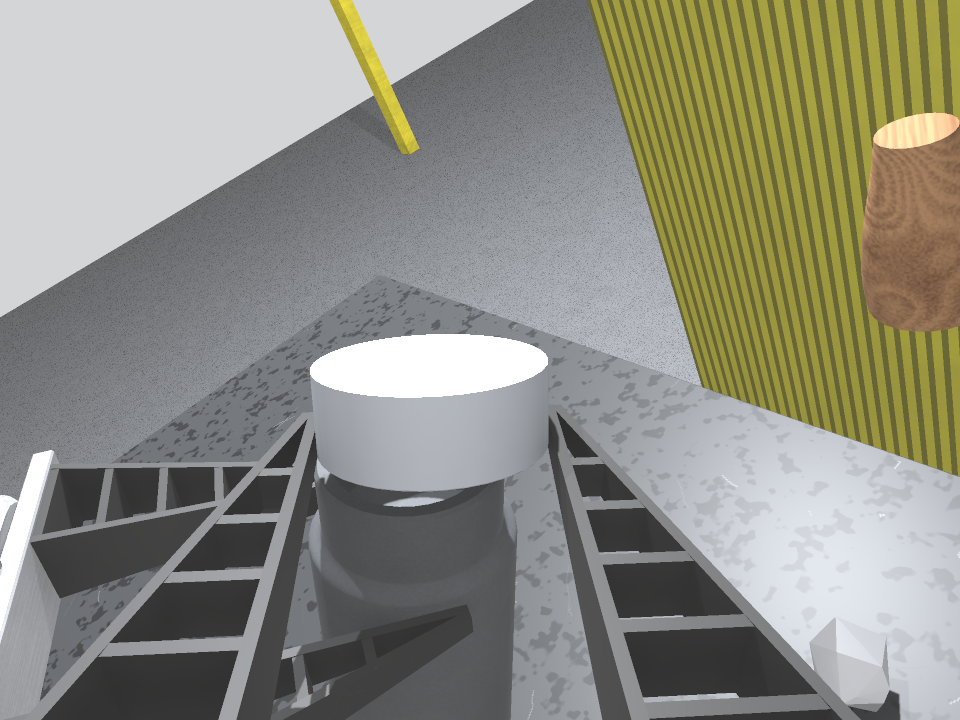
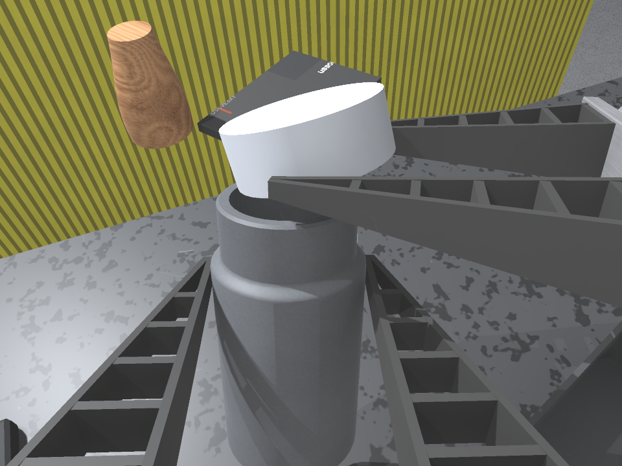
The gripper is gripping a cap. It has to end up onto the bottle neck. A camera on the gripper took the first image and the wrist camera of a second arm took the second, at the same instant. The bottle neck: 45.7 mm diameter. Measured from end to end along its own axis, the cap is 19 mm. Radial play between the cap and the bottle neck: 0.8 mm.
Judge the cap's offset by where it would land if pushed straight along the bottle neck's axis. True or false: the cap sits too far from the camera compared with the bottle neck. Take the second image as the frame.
True
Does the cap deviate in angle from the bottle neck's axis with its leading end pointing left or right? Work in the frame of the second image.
right
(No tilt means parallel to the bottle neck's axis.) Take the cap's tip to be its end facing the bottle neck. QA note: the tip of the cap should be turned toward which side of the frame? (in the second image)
Left
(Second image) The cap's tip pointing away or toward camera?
toward
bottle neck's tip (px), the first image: (409, 454)
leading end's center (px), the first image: (433, 443)
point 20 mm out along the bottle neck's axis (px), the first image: (405, 383)
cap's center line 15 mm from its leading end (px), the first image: (430, 379)
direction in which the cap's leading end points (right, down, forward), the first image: [0.03, 0.97, 0.26]
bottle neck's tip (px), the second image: (287, 196)
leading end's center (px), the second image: (315, 165)
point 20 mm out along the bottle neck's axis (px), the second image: (286, 134)
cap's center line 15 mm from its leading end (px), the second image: (303, 120)
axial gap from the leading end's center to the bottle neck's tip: 8.9 mm
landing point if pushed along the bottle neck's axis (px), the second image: (315, 191)
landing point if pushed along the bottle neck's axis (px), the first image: (434, 474)
